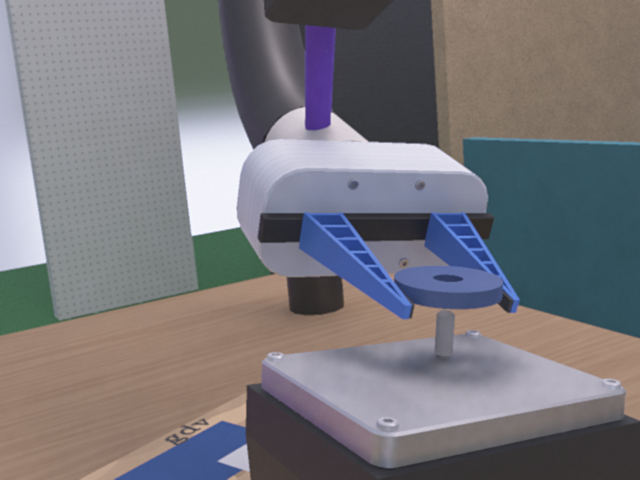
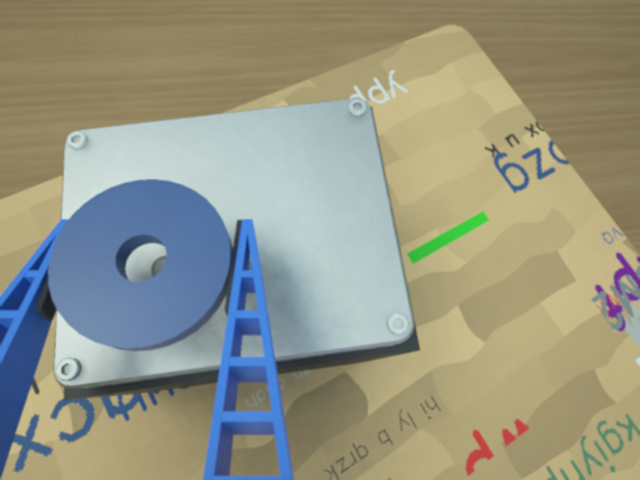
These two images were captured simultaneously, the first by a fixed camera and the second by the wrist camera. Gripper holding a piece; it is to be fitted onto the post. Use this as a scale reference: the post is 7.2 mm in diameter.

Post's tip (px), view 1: (446, 310)
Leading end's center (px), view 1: (447, 294)
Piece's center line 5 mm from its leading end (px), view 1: (447, 282)
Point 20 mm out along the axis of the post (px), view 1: (449, 260)
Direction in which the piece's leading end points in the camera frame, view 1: [-0.02, 0.98, 0.19]
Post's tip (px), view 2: (162, 267)
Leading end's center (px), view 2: (149, 265)
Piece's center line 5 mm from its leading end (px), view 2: (143, 259)
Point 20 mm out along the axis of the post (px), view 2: (131, 245)
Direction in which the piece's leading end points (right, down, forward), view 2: [-0.04, 0.35, 0.94]
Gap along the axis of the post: 6.4 mm
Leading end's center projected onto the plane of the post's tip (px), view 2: (158, 271)
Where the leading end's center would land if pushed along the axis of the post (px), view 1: (446, 310)
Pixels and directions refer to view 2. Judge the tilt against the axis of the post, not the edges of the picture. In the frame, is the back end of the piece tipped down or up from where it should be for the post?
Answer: up
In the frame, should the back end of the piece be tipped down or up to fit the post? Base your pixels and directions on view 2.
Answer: down
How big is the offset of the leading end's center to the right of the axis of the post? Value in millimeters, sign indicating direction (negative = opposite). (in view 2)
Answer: -0.8
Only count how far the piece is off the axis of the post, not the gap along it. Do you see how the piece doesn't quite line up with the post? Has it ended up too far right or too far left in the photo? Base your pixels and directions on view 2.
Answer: It's ended up too far left.
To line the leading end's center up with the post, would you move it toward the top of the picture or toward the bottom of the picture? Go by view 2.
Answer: Up
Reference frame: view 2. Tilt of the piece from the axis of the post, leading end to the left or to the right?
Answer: Left
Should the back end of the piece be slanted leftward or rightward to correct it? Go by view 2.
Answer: It should be slanted leftward.
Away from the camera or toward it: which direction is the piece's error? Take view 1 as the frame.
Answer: Away from the camera.
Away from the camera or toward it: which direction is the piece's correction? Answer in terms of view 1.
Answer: Toward the camera.
